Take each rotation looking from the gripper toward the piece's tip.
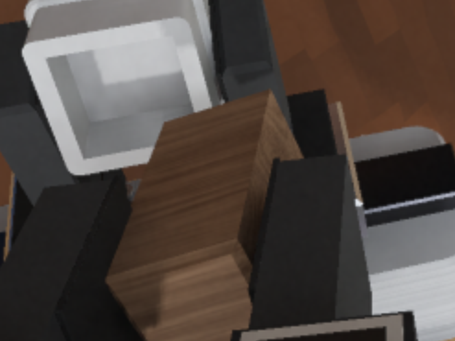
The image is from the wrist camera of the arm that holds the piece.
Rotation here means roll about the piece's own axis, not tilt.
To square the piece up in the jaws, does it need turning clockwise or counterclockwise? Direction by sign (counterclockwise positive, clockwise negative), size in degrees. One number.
-12
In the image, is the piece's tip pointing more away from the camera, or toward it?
away
